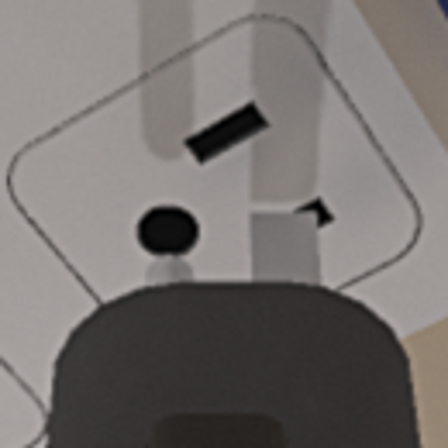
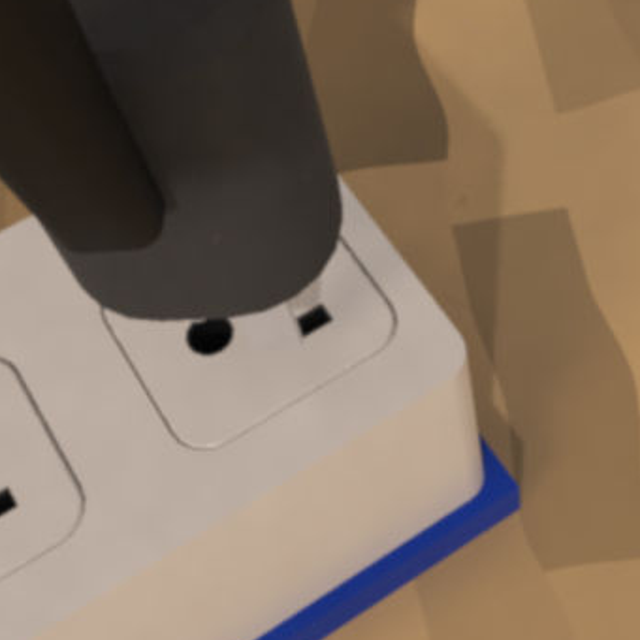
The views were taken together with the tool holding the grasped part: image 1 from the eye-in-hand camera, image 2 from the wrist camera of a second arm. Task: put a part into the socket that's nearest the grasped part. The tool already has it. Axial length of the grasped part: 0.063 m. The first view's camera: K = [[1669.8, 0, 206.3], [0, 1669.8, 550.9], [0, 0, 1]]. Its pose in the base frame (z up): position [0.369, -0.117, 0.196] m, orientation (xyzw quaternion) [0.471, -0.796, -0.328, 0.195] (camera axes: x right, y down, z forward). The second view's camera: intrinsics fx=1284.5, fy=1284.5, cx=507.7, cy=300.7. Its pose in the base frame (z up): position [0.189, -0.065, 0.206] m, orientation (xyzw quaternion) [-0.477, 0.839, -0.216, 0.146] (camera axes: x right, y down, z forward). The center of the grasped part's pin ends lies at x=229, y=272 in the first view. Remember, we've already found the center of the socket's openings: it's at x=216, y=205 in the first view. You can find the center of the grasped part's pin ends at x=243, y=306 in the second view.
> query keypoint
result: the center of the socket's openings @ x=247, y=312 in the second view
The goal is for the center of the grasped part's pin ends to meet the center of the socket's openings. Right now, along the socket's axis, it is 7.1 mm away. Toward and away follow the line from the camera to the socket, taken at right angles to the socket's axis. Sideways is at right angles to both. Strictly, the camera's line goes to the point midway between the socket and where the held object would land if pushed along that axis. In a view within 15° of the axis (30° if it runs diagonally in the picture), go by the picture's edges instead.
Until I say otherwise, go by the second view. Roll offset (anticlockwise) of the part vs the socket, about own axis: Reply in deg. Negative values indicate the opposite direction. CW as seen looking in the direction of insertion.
-32.1
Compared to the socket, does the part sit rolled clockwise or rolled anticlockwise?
Clockwise
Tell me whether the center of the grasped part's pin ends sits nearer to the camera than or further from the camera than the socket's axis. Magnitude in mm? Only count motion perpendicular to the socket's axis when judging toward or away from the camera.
3 mm nearer
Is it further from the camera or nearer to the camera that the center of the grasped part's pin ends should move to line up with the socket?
Further
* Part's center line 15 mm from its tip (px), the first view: x=231, y=367
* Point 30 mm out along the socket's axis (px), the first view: x=218, y=396
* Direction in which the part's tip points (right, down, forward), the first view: [0.00, -0.70, 0.71]
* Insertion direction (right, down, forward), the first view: [0.00, -0.70, 0.71]
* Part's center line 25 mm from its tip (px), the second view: x=196, y=198
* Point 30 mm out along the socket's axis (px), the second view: x=192, y=186
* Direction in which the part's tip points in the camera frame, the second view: [0.04, 0.50, 0.86]
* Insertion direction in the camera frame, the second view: [0.04, 0.50, 0.86]
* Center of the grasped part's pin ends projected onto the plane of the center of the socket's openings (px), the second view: x=254, y=331
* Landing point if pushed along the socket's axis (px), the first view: x=228, y=231
